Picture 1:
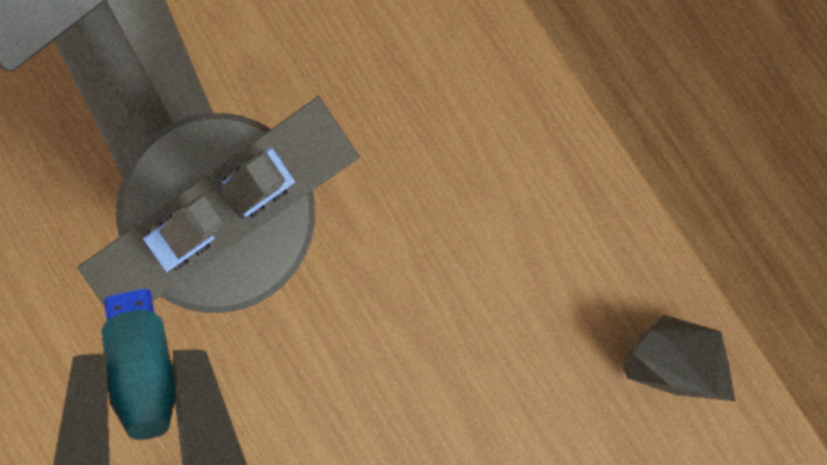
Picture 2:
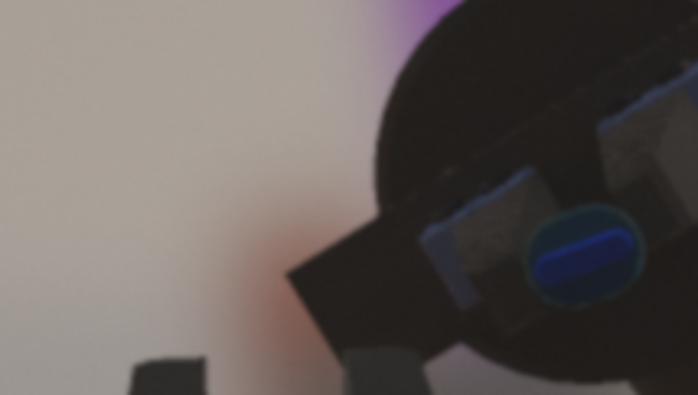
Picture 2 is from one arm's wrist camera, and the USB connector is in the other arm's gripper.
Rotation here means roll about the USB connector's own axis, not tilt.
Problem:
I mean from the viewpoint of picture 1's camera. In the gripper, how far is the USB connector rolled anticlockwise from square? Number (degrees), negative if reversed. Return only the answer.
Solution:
10
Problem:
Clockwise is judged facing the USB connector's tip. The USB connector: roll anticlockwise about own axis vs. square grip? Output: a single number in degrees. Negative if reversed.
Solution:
-10
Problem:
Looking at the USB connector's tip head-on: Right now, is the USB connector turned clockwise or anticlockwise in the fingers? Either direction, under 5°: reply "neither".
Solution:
clockwise
